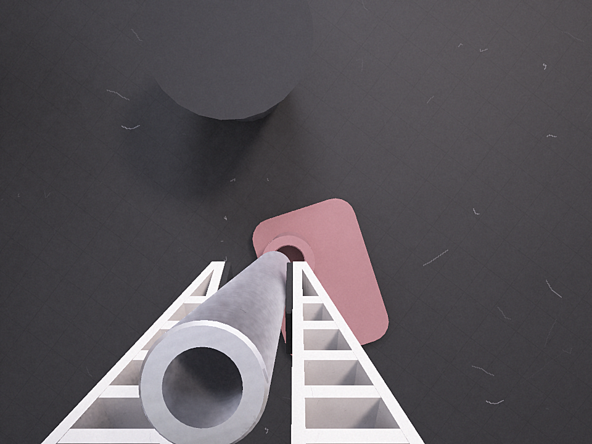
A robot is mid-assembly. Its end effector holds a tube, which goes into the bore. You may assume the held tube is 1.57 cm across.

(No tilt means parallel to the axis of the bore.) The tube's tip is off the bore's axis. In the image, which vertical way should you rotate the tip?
Up
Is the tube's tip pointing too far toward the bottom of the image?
Yes
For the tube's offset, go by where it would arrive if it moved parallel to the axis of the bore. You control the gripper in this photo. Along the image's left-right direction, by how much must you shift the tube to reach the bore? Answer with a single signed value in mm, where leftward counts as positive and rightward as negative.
-6 mm
